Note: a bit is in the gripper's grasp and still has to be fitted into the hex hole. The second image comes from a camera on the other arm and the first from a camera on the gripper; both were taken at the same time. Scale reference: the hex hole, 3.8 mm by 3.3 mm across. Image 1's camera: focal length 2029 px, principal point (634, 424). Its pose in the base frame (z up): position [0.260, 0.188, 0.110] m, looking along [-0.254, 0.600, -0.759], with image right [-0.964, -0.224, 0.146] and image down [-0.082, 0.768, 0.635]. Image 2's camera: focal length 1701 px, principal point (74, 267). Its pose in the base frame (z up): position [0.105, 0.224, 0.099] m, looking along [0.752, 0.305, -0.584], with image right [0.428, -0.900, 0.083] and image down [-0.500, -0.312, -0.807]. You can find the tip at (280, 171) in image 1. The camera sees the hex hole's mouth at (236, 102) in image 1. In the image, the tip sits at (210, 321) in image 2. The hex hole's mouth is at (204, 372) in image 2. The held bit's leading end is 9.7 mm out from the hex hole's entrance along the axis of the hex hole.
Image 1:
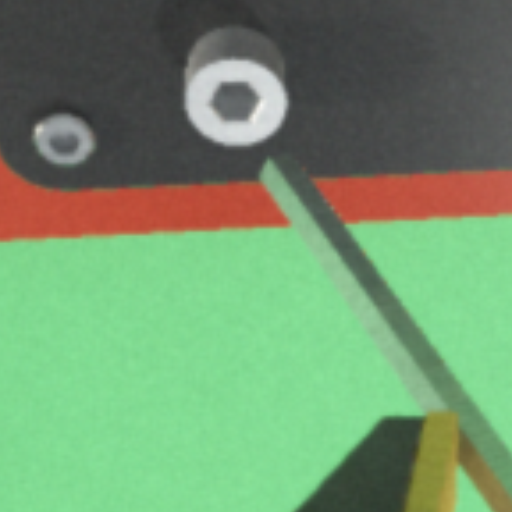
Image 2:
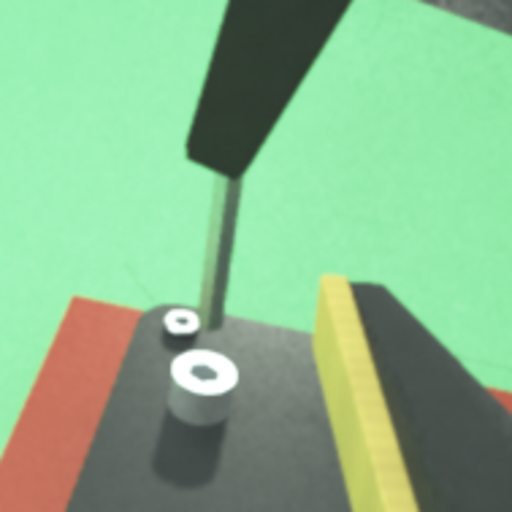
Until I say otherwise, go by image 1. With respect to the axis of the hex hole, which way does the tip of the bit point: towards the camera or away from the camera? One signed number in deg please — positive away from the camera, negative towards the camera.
2

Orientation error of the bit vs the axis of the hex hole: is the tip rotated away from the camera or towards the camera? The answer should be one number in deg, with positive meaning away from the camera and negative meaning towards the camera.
2
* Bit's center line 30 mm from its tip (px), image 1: (451, 410)
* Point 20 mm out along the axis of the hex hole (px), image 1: (235, 257)
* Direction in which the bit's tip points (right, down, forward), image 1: [-0.46, -0.57, 0.68]
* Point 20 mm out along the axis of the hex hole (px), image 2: (228, 228)
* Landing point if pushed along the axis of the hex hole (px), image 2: (199, 388)
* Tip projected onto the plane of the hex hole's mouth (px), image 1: (278, 100)
